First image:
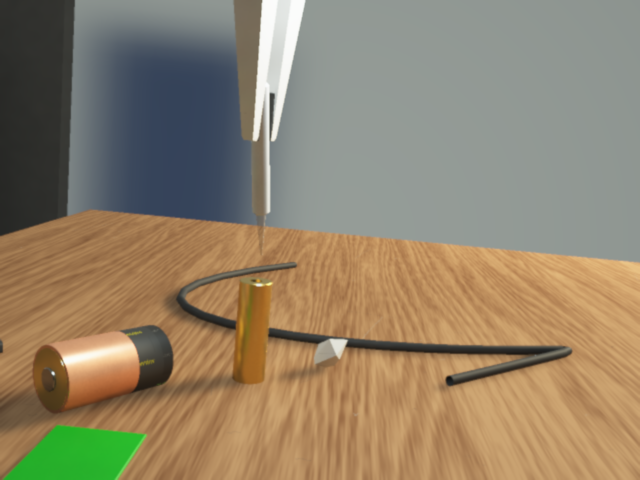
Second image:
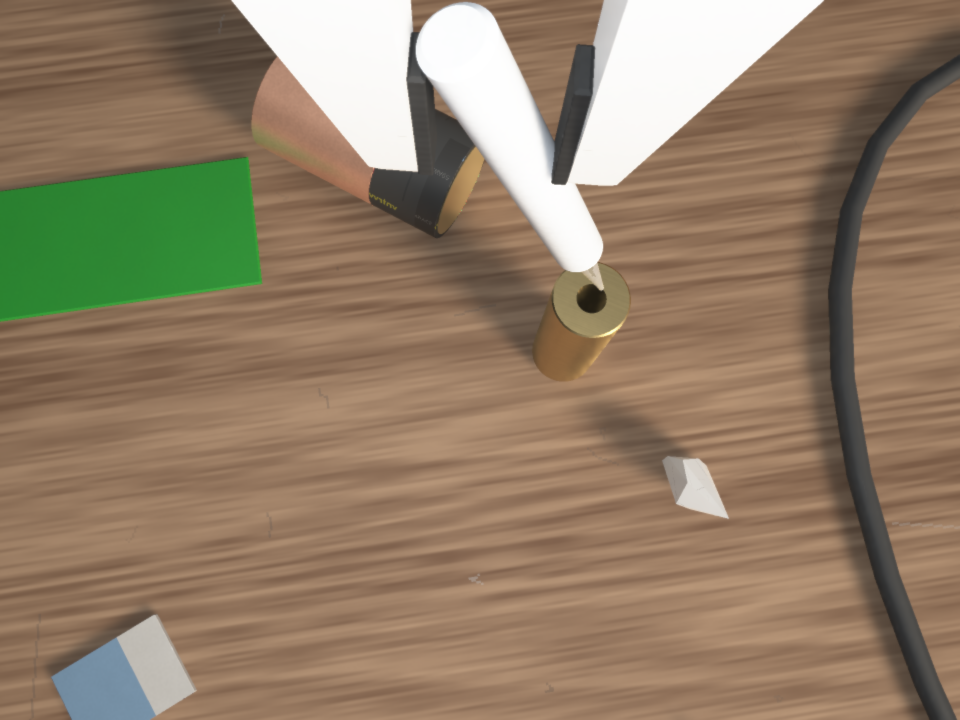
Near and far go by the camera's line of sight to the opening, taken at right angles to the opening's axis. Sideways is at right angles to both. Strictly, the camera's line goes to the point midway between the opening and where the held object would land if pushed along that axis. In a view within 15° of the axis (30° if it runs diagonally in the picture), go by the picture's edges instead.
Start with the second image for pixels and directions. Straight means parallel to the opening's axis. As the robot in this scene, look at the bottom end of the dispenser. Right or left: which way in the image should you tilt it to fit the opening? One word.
left
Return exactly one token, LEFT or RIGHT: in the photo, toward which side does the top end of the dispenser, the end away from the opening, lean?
LEFT
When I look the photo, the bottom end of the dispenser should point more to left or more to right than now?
left
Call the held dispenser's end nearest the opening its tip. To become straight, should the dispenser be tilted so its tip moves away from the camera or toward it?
It should be tilted so its tip moves toward the camera.
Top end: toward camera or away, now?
toward
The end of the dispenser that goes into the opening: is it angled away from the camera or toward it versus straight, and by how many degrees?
Away from the camera, 9°
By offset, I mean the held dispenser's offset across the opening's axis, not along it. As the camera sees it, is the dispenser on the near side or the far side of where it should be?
the near side
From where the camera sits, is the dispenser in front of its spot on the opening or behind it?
in front
